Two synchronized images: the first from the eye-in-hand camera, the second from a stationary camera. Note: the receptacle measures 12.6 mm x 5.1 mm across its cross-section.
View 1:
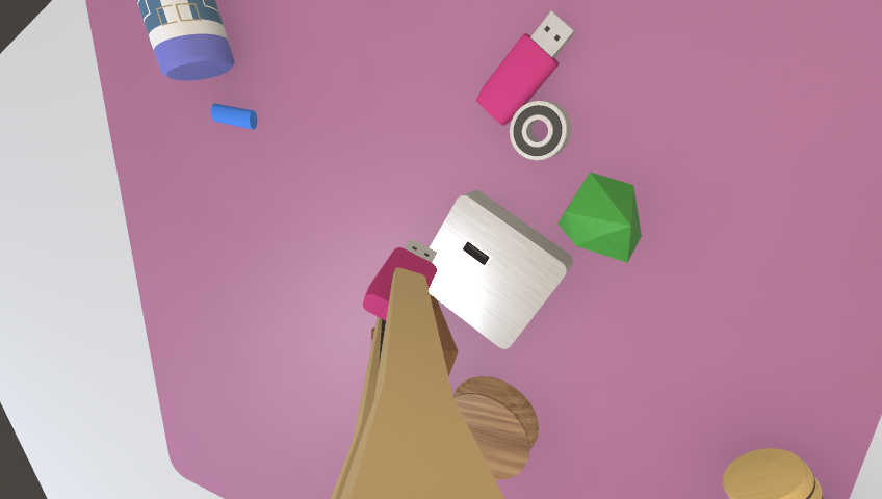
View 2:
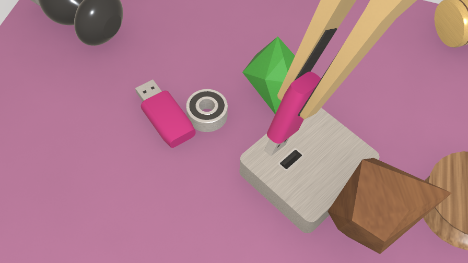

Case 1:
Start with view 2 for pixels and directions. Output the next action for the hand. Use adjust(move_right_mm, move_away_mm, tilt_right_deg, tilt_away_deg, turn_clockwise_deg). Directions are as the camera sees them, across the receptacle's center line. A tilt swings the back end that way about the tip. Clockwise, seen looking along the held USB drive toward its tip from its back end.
adjust(9.0, 11.9, -11, -11, 2)

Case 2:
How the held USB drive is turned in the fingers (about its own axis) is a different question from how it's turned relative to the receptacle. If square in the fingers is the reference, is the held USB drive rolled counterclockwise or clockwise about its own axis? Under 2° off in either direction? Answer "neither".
neither
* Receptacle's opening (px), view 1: (475, 253)
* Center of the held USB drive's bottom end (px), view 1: (422, 249)
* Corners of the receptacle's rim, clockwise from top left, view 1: (467, 240), (489, 257), (484, 265), (462, 249)
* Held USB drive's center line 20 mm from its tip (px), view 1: (408, 273)
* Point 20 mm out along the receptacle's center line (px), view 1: (458, 266)
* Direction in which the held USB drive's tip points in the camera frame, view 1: [0.23, -0.45, 0.86]
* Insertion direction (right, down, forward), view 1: [0.43, -0.27, 0.86]
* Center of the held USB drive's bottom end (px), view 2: (274, 147)
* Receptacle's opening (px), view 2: (290, 159)
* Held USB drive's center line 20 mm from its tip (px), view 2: (288, 120)
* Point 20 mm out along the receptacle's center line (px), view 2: (295, 139)
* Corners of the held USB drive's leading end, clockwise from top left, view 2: (263, 150), (278, 139), (285, 144), (270, 156)
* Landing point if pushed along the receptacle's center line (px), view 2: (270, 175)
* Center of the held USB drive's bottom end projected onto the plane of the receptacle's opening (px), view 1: (450, 232)
